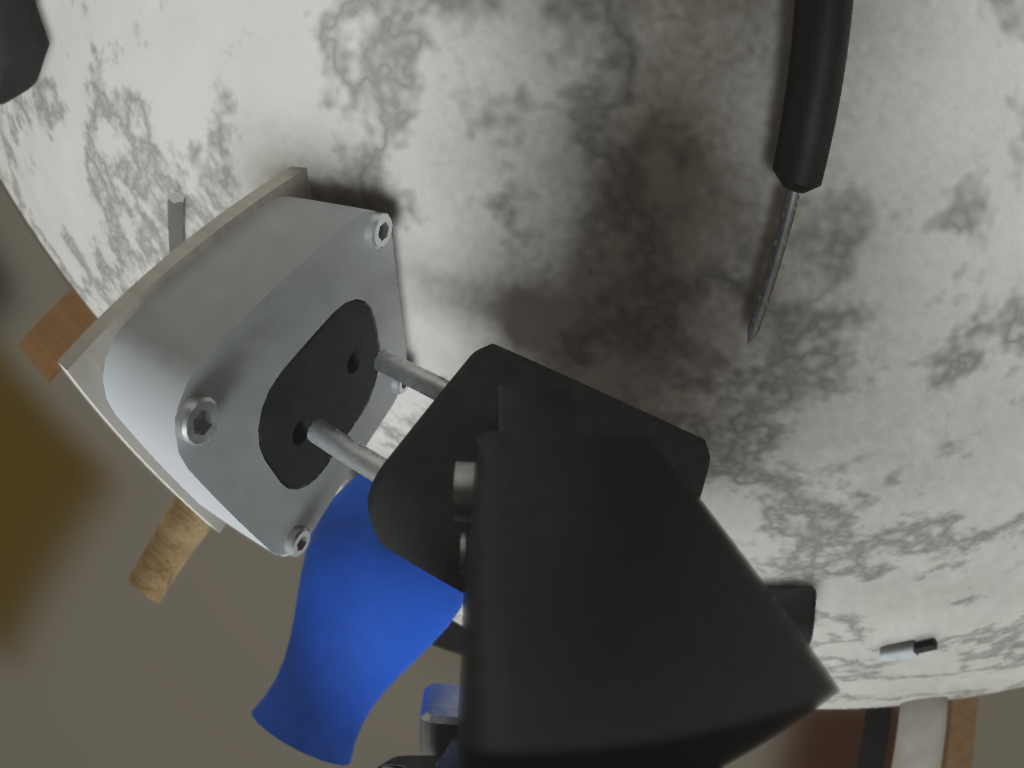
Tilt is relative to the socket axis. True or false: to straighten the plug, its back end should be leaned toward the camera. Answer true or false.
false
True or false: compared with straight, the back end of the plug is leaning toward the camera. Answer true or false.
true
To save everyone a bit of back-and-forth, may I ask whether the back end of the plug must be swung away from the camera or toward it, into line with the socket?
Away
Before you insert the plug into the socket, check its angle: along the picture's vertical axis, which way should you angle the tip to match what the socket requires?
Down
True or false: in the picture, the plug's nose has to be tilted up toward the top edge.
False
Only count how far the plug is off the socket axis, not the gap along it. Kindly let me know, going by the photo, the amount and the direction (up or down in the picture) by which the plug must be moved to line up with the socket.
Down, 1.9 mm
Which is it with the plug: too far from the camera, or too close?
Too close to the camera, 3.6 mm.
